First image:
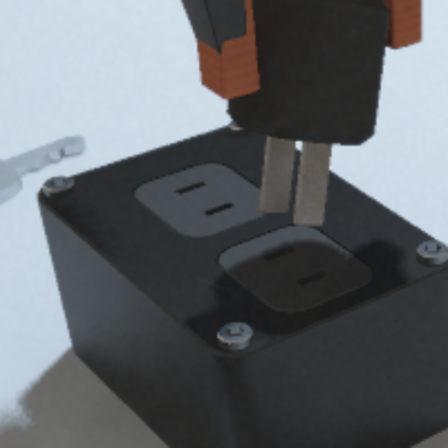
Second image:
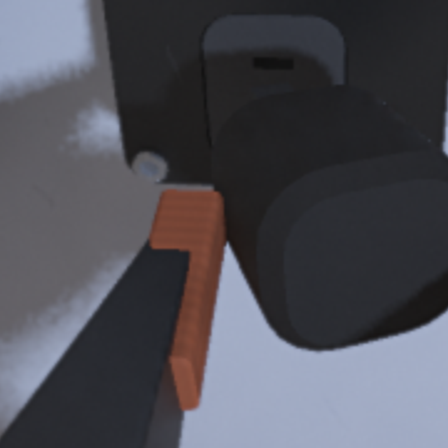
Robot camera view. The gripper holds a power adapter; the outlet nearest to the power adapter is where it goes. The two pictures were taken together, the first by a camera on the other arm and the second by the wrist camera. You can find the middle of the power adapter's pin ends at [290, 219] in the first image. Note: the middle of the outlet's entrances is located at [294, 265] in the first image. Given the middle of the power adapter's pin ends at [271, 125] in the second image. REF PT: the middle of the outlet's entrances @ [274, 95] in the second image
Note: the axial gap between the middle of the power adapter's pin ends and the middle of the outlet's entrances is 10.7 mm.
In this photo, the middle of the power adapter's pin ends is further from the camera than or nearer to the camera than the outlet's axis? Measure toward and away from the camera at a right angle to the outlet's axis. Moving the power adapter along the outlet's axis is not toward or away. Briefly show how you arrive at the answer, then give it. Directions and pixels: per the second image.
The second image: leading end at [271, 125], outlet at [274, 95]
The first image: leading end at [290, 219], outlet at [294, 265]
Let g be the gap along the axis, d the offset away from the second image's camera, and s the offset to the right in the second image
s ≈ 0.3 mm
In the second image it looks 4.9 mm out along the axis: 0.53 g + 0.85 d = 4.9
In the first image it looks 9.6 mm out along the axis: 0.85 g - 0.5 d + 0.18 s = 9.6
Solving: g = 10.7 mm, d = -0.9 mm
So: Nearer
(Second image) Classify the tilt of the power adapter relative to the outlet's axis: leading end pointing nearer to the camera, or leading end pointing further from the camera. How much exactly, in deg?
16° further
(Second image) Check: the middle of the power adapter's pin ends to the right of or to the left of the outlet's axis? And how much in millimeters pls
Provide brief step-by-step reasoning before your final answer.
Leading end at [271, 125], outlet at [274, 95]
Gap along the axis ≈ 10.7 mm
Pushed straight in, it lands at [277, 91]
Its miss has a component of 2.0 px to the right
Scale that way ≈ 5.73 px/mm
Offset = 2.0 / 5.73 = 0.3 mm
So: 0.3 mm right
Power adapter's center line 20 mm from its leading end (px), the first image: [301, 123]
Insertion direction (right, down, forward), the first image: [-0.02, 0.80, 0.60]
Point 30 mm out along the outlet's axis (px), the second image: [255, 201]
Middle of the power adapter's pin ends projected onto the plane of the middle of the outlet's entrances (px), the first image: [294, 263]
